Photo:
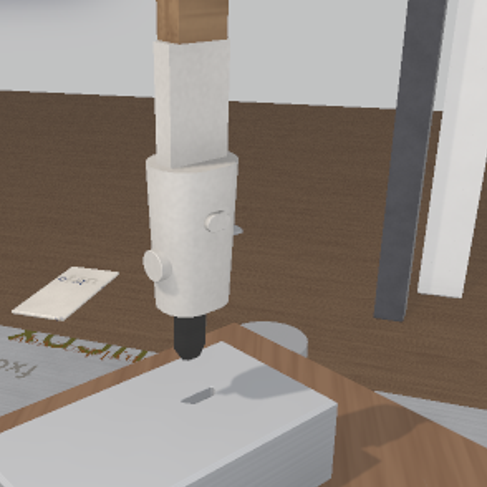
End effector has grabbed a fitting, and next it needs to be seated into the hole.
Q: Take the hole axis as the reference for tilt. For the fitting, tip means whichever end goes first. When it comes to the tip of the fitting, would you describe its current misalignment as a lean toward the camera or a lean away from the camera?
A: Away

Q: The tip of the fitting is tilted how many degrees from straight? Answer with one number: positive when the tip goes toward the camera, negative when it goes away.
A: -2°

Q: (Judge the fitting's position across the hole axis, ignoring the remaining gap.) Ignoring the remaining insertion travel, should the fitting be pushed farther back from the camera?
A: Yes.

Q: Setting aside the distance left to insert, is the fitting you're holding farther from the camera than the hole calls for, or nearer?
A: Nearer

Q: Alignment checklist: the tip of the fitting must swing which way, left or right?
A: right

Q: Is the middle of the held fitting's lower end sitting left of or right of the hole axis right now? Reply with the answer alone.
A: left

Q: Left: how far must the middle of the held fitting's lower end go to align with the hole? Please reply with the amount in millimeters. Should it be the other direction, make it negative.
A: -1

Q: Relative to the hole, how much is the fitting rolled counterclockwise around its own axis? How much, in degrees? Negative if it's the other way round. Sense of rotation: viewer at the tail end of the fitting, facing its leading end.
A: 0

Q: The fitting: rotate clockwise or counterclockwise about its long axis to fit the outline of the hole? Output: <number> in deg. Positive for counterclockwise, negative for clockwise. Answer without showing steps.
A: 0
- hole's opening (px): (200, 396)
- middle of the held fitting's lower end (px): (192, 357)
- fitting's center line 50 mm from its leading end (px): (192, 24)
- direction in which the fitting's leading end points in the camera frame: [-0.02, 0.84, 0.55]
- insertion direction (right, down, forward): [0.02, 0.86, 0.51]
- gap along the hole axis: 8 mm
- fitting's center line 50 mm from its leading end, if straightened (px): (179, 22)
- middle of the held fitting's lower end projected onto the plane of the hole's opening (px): (194, 398)
